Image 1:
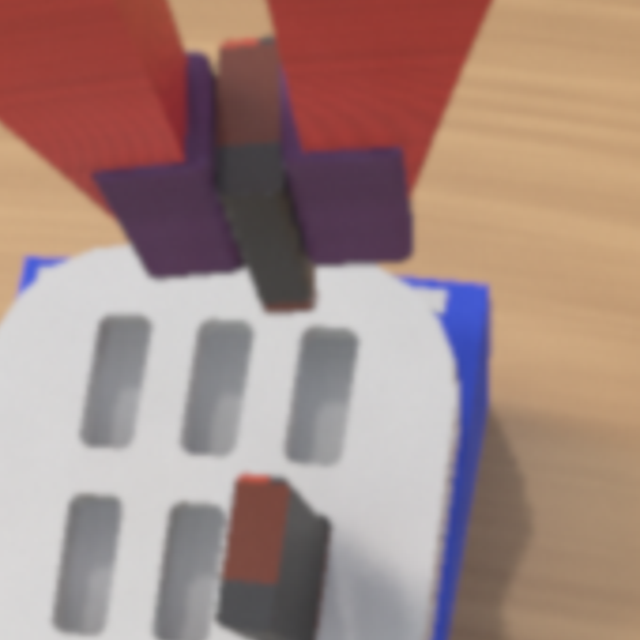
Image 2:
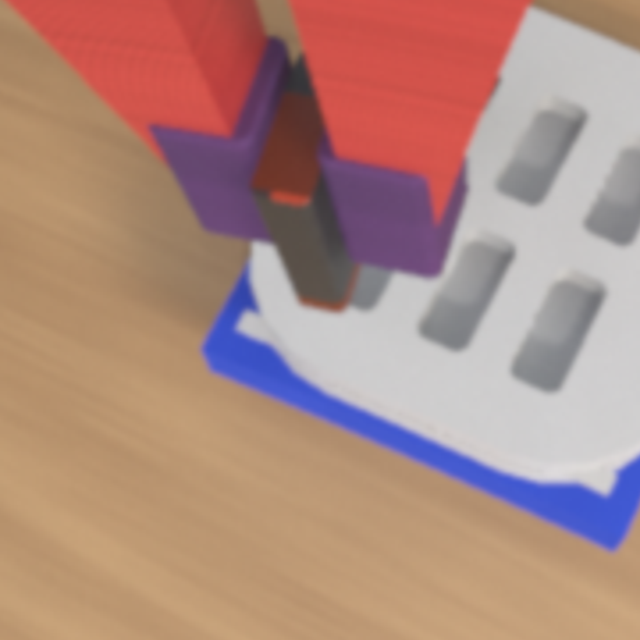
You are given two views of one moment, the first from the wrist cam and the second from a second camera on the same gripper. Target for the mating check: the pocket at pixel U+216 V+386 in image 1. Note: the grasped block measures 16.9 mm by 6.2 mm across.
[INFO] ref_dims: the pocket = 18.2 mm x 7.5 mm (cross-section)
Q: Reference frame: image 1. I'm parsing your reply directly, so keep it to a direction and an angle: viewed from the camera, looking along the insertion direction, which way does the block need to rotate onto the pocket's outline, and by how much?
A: clockwise 10°

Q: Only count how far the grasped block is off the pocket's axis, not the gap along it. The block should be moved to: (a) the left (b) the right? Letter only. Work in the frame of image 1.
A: a

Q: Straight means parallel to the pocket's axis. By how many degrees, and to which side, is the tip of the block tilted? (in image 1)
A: 3° to the left

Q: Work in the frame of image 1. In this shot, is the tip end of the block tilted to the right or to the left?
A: It's tilted to the left.

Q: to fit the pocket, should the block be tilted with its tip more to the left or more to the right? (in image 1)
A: right

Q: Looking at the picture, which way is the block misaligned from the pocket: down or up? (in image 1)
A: Up

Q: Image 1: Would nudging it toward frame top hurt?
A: Yes

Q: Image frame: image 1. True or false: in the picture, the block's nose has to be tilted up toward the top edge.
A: True

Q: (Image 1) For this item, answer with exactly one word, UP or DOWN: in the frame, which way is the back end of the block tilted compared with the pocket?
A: UP

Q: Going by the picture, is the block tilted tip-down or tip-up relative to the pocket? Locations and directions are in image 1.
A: tip-down
